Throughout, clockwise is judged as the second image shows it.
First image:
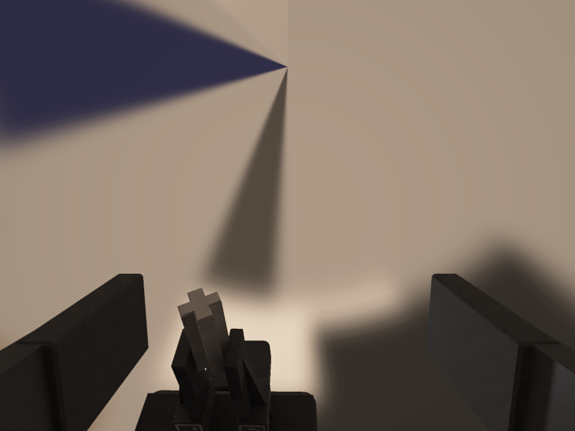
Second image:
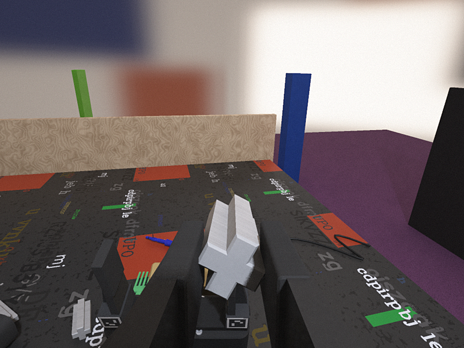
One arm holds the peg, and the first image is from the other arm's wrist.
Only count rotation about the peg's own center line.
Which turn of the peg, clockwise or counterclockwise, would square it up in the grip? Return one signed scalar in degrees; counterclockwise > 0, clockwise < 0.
28.0
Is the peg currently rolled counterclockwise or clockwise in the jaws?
Clockwise
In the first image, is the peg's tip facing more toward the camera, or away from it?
Toward
